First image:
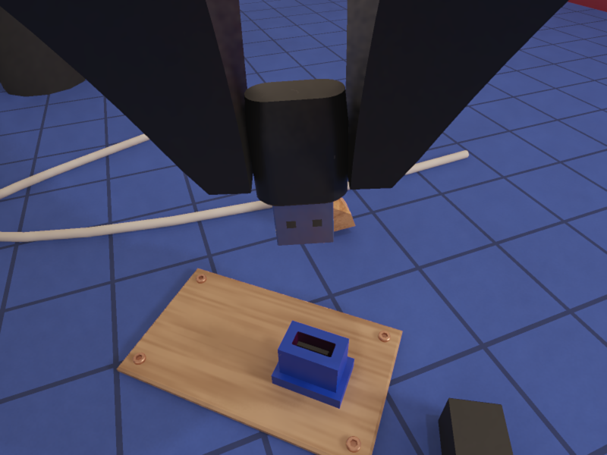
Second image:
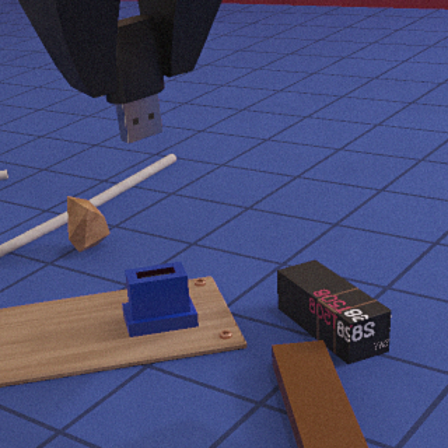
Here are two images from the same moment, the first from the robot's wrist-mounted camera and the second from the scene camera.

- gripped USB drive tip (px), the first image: (305, 237)
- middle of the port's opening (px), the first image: (313, 344)
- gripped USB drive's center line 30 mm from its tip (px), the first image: (295, 103)
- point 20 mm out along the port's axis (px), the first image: (314, 301)
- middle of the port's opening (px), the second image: (155, 272)
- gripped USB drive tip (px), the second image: (142, 136)
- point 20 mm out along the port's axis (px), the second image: (150, 214)
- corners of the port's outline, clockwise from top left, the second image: (135, 272), (173, 266), (176, 272), (137, 278)
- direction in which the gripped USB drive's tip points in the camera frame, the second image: [0.16, 0.86, 0.49]
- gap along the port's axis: 46 mm
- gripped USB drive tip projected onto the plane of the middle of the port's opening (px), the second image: (155, 278)
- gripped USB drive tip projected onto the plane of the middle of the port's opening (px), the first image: (306, 353)
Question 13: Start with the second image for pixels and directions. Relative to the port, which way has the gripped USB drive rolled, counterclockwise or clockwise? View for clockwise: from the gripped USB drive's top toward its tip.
counterclockwise
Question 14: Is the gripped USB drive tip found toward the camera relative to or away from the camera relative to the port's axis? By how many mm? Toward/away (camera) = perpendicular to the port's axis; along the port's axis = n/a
toward, 4 mm
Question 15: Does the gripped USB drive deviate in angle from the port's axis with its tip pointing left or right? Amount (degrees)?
right, 3 deg
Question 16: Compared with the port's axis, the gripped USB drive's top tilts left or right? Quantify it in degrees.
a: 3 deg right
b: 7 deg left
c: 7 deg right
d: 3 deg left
d
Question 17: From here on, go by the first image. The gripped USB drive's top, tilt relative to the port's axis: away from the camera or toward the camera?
away
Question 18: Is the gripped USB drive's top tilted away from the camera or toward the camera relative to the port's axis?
away
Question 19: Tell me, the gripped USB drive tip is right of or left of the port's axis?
left
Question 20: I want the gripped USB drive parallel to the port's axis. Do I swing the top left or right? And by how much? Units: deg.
right, 3 deg
